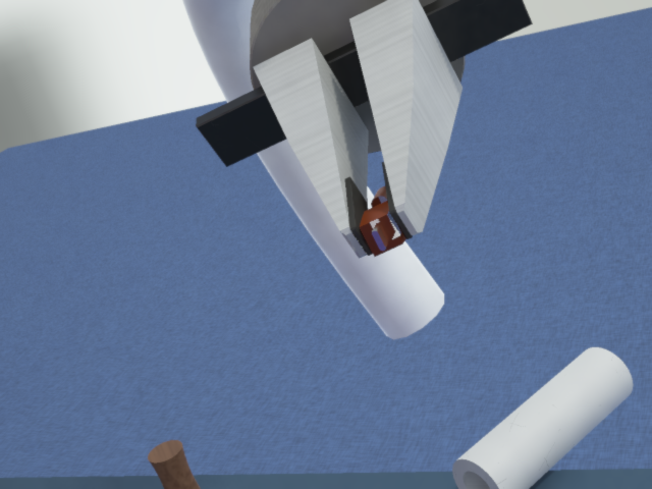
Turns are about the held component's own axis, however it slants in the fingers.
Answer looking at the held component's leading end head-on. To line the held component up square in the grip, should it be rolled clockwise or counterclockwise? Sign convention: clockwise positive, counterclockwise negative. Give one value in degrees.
1.7
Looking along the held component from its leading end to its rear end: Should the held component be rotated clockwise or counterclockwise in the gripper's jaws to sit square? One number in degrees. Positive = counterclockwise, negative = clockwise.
-1.7
